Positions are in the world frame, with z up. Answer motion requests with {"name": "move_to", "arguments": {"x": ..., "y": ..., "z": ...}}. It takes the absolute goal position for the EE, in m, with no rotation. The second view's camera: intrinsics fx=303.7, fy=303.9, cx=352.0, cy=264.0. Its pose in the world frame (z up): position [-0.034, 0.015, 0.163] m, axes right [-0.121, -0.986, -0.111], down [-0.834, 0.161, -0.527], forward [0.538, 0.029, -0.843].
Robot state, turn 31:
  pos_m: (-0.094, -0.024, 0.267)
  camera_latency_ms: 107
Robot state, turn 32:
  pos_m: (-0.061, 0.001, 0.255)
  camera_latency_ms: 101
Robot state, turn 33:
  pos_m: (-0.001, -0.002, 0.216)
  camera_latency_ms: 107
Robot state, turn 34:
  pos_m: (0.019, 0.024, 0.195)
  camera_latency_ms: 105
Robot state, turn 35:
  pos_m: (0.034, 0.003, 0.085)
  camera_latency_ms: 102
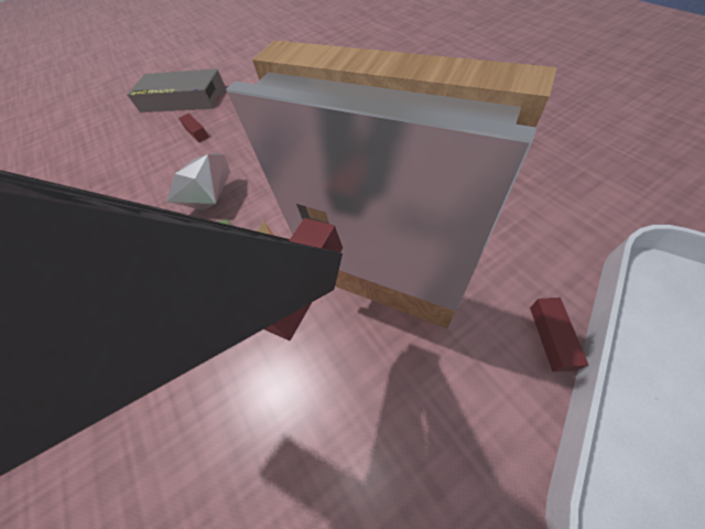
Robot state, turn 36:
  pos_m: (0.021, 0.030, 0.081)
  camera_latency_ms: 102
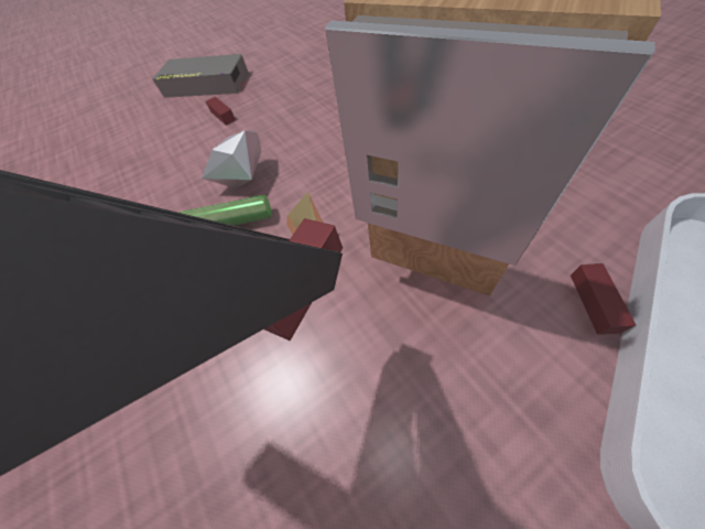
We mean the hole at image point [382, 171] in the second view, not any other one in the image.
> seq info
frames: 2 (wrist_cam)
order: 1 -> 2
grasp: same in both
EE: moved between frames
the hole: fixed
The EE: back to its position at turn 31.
{"name": "move_to", "arguments": {"x": -0.094, "y": -0.024, "z": 0.267}}

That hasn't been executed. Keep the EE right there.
{"name": "move_to", "arguments": {"x": 0.021, "y": 0.030, "z": 0.081}}

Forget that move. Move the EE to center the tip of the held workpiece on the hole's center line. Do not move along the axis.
{"name": "move_to", "arguments": {"x": 0.017, "y": 0.024, "z": 0.081}}
